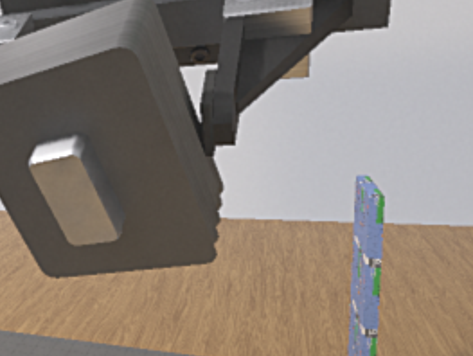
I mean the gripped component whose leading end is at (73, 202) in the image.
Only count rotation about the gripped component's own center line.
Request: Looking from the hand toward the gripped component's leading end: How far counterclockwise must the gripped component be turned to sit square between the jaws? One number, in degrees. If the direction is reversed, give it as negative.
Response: 13
